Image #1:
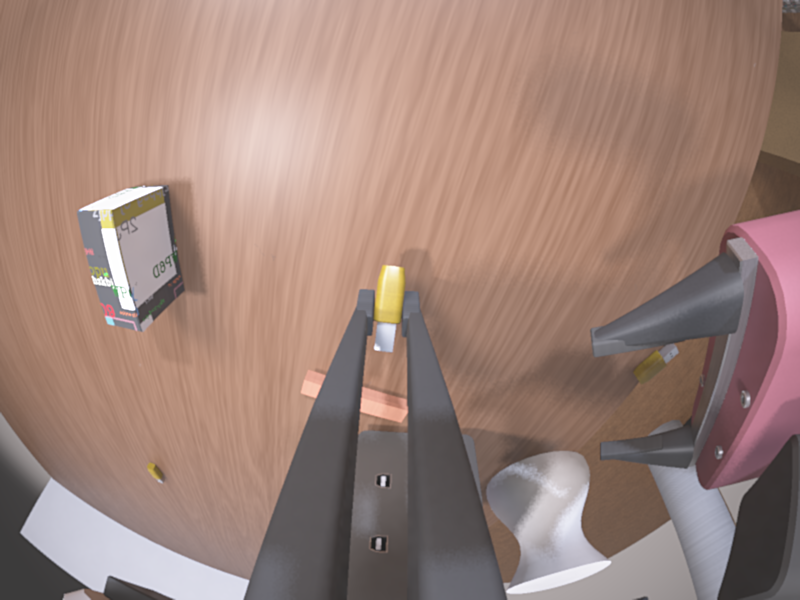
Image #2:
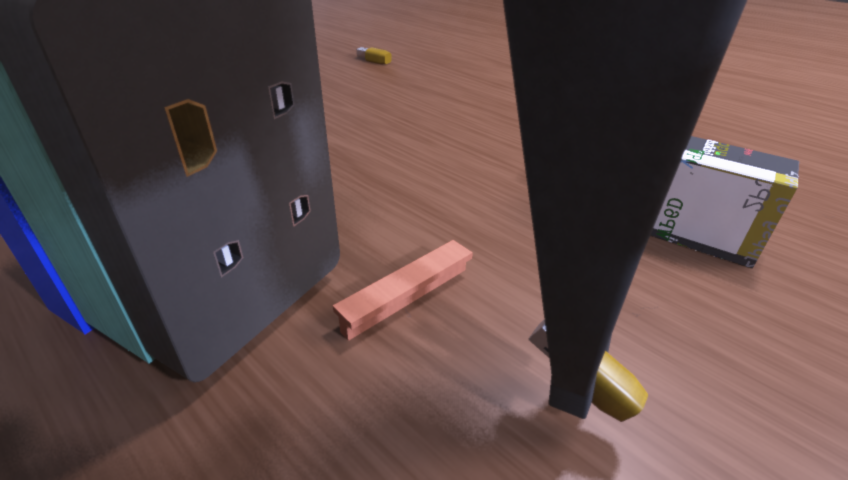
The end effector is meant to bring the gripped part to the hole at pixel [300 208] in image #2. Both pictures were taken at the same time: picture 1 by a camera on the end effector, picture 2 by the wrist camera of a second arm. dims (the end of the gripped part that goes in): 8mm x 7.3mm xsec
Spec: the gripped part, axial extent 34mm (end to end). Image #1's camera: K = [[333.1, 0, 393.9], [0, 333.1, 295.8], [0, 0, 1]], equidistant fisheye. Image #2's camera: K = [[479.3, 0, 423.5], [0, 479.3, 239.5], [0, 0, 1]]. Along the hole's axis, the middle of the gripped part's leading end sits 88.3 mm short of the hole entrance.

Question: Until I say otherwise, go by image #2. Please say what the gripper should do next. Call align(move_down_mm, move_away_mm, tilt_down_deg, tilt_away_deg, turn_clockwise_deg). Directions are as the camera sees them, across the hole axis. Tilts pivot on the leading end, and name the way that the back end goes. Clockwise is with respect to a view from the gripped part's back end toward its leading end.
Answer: align(-6.8, -10.7, -20, -15, 2)
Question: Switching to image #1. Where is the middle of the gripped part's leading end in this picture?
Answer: (383, 349)
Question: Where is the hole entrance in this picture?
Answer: (383, 480)
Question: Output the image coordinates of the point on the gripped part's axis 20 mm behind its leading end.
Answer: (389, 301)
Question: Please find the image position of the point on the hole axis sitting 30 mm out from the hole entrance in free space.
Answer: (384, 453)
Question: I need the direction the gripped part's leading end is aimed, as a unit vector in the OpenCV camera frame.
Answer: [-0.12, 0.99, 0.09]
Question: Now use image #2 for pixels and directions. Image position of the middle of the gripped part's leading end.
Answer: (539, 325)
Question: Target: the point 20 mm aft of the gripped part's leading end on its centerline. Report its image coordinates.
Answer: (594, 372)
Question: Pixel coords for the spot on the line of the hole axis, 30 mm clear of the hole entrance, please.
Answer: (370, 235)
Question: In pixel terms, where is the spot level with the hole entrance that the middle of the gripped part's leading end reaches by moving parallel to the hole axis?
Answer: (310, 233)
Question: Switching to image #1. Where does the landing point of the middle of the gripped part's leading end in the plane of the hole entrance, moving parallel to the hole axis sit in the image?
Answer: (379, 462)
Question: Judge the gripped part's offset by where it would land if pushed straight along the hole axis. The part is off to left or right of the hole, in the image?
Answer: Left
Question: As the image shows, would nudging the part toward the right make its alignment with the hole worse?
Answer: No
